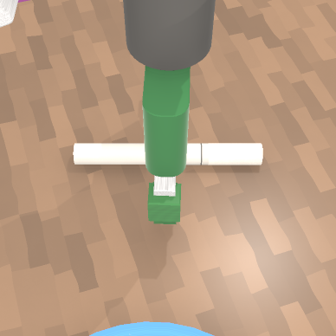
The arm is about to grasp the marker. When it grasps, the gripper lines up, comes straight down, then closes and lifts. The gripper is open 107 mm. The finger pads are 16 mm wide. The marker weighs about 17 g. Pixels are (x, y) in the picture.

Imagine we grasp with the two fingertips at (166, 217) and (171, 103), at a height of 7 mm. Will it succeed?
Yes
